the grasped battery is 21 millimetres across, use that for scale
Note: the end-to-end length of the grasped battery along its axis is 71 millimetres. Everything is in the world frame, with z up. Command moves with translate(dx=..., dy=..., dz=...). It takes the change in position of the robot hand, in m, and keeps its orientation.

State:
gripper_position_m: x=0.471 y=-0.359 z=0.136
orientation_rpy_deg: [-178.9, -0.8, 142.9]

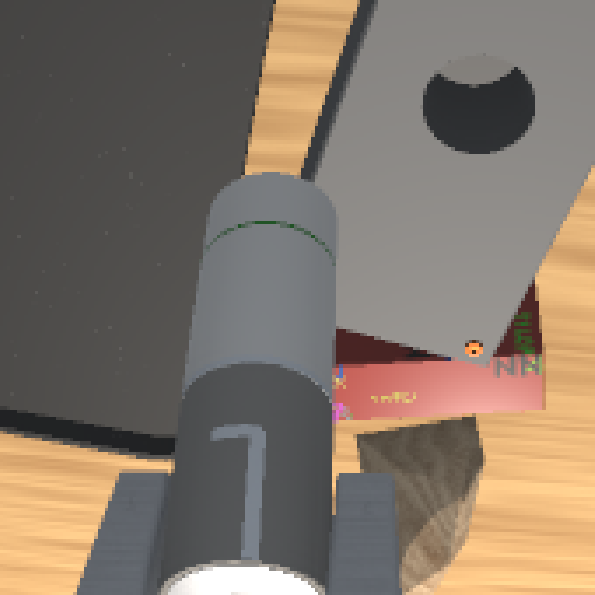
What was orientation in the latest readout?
[-178.9, -0.8, 142.9]
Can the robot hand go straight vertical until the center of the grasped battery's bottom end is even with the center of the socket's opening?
translate(dx=0.000, dy=0.000, dz=-0.042)
